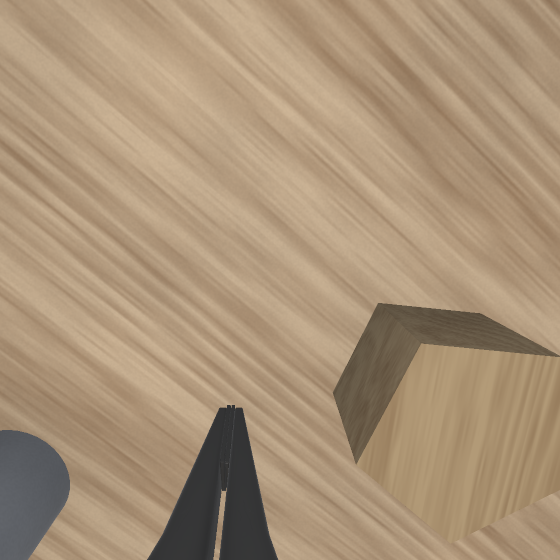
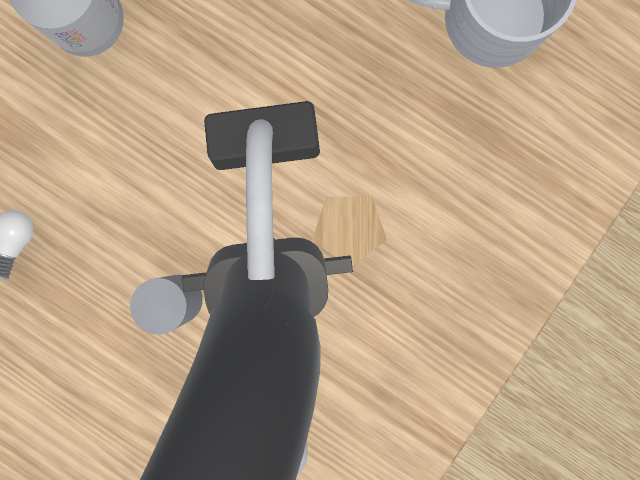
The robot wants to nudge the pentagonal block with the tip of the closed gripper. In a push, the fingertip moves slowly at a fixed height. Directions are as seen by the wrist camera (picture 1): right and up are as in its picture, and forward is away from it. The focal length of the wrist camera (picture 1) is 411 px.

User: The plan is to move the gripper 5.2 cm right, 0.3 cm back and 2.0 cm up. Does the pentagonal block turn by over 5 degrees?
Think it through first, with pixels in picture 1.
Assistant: The push goes from (231, 418) to (431, 345).
In picture 1, it goes mostly right.
The center of mass is at (440, 403).
The push's line passes above the center of mass.
Pushing right, above the center of mass, turns it clockwise.
Answer: Yes

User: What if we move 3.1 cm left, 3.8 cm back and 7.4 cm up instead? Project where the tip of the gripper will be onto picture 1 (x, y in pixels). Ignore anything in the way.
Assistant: (28, 70)
